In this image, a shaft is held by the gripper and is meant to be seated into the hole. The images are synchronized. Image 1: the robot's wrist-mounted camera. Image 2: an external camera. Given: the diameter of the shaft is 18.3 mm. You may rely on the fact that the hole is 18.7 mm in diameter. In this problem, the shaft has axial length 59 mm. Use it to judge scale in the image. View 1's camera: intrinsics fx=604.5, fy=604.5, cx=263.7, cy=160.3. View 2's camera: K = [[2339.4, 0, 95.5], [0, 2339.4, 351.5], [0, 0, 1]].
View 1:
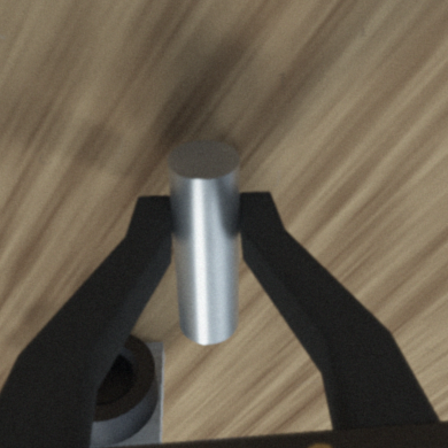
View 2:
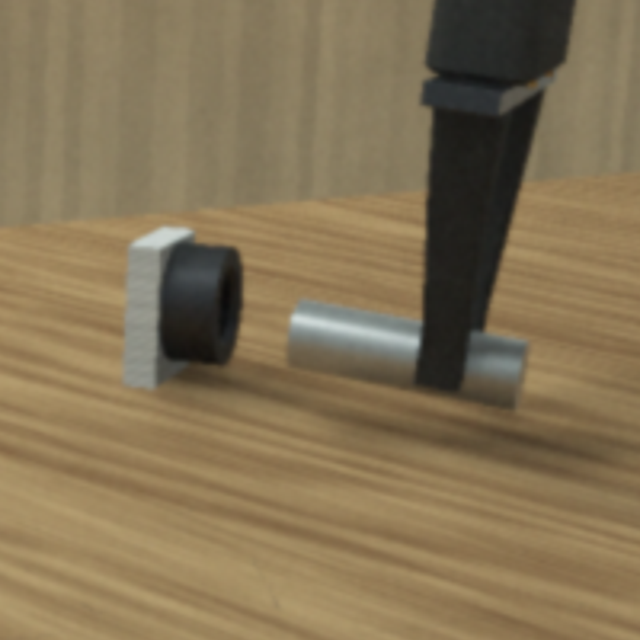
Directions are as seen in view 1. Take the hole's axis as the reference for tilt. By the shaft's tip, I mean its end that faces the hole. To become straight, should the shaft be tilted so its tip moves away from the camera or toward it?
It should be tilted so its tip moves away from the camera.
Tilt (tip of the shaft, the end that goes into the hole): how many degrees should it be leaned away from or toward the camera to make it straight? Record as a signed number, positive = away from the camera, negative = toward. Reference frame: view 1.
5°
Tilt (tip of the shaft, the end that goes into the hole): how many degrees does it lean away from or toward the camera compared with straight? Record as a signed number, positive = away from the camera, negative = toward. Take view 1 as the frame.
-5°
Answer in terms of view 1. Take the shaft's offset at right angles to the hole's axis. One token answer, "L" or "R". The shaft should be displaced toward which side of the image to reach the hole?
L
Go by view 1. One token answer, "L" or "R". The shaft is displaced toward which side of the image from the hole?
R
